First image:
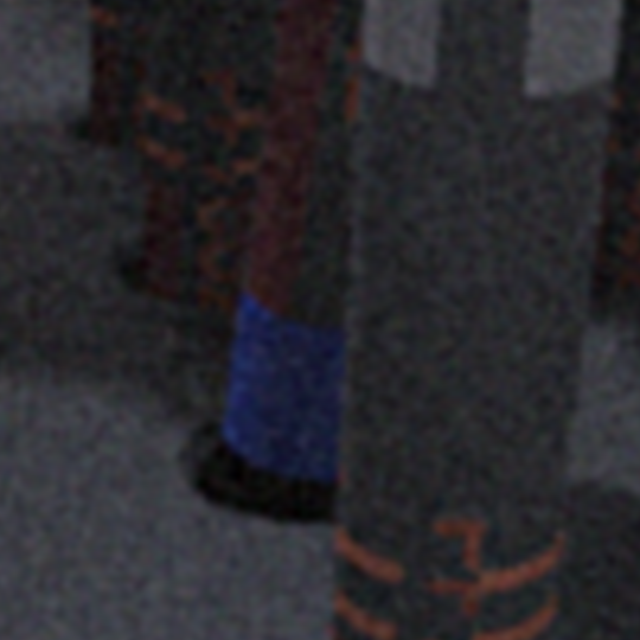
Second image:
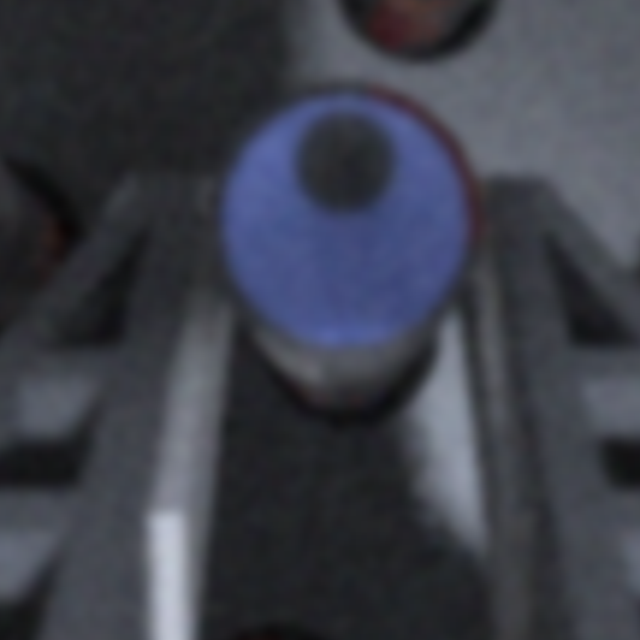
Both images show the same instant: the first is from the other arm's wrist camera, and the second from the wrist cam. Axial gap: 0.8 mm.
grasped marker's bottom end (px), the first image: (308, 446)
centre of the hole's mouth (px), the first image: (305, 463)
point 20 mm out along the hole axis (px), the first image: (315, 250)
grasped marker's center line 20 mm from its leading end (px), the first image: (342, 235)
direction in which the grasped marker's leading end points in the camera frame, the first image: [-0.14, 0.84, 0.52]
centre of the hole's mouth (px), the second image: (350, 328)
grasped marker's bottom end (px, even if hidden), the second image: (343, 341)
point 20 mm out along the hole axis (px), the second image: (367, 325)
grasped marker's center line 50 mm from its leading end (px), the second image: (344, 312)
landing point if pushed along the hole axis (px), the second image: (343, 342)
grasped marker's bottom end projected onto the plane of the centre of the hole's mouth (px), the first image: (308, 454)
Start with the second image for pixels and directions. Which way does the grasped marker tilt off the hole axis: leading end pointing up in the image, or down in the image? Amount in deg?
down, 2°
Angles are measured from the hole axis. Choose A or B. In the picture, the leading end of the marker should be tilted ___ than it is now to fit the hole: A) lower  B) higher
B
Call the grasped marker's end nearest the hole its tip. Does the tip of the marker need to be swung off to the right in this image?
No.
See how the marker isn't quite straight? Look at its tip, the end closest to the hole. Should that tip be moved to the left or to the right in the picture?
Left
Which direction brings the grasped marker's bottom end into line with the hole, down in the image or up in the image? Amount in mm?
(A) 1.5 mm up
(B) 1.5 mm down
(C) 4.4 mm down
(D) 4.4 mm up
A
